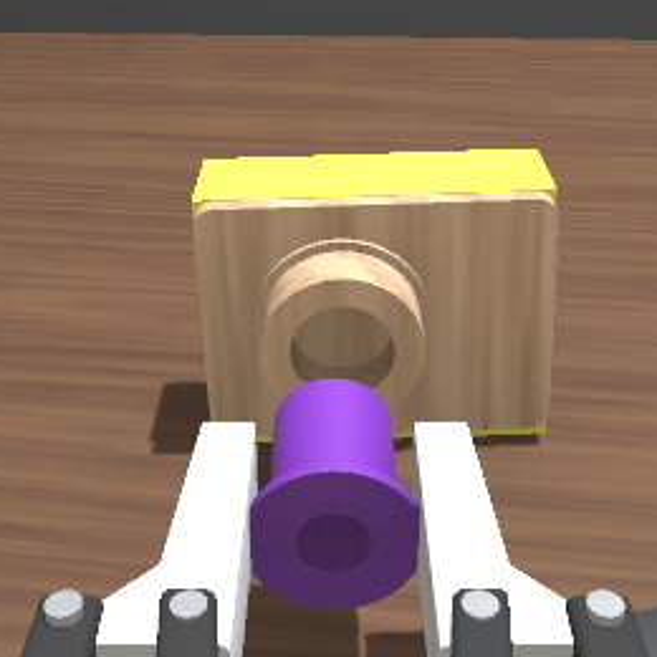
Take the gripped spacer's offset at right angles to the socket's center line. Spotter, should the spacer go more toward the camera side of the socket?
No
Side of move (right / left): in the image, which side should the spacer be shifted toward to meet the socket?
Right
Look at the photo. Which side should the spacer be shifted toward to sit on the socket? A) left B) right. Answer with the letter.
B
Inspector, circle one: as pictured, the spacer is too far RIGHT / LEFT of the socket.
Left
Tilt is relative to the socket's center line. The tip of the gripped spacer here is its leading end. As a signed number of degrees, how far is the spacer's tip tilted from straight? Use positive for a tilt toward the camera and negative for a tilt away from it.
+4°
